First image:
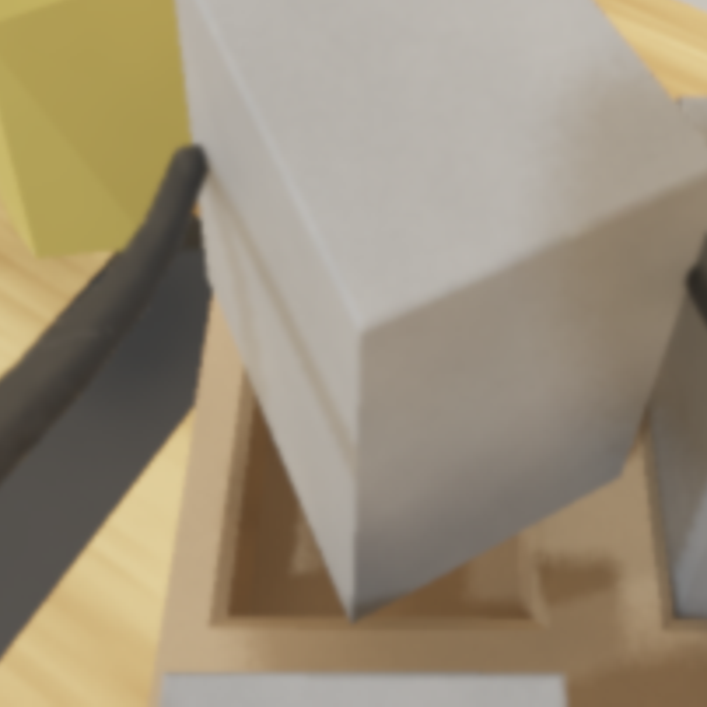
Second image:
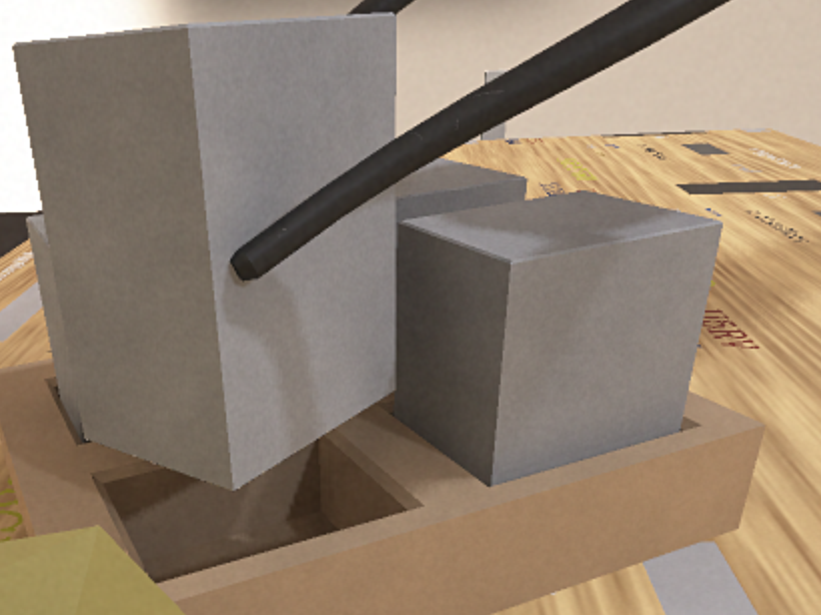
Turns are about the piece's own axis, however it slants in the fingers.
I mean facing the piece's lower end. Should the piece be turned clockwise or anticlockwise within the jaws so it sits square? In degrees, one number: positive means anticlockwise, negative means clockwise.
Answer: +28
